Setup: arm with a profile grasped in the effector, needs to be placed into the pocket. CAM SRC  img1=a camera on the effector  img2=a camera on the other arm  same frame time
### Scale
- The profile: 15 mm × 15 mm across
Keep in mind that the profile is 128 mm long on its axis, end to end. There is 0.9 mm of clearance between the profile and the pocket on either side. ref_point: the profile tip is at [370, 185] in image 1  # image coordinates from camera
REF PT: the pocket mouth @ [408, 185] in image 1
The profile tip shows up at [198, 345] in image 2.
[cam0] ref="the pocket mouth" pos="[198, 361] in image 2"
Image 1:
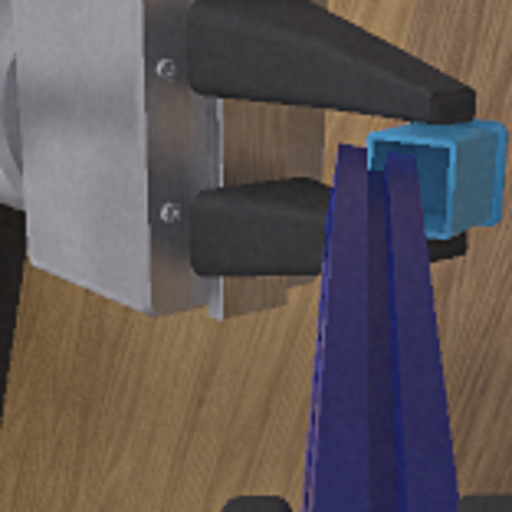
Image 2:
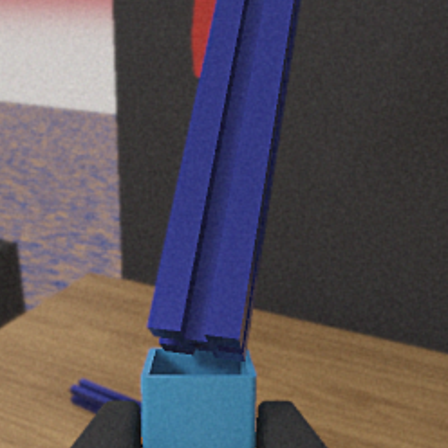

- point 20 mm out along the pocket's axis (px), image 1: [359, 202]
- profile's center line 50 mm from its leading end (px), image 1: [371, 301]
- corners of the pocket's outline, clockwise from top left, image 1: [372, 138], [449, 147], [445, 233], [369, 221]
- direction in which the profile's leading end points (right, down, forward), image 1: [0.00, -0.46, 0.89]
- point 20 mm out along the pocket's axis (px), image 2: [198, 251]
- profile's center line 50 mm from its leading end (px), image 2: [242, 102]
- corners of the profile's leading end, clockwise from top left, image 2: [146, 326], [239, 339], [245, 362], [164, 351]
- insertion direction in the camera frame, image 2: [0.00, 0.98, 0.19]
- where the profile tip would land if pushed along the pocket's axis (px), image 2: [198, 371]
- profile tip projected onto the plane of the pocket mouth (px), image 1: [381, 182]
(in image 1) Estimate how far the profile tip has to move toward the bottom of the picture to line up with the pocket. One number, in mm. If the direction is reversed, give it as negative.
2
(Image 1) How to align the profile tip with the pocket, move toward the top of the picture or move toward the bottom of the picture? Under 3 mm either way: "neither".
neither
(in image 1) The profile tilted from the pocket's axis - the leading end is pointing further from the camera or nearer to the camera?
further
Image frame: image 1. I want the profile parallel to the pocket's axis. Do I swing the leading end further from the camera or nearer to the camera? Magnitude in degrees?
nearer, 23.4 degrees
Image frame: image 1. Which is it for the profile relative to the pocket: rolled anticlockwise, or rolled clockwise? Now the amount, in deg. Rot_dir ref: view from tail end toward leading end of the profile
clockwise, 10.6 degrees
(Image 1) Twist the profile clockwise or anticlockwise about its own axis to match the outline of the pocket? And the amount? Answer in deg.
anticlockwise, 10.6 degrees
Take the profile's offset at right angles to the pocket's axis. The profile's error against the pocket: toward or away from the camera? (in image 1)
Away
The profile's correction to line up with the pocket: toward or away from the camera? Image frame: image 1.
Toward
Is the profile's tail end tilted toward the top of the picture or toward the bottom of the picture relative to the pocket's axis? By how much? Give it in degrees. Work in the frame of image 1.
down, 20.0 degrees
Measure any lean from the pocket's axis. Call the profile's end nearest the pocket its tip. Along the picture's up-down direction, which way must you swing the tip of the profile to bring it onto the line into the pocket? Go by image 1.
Downward
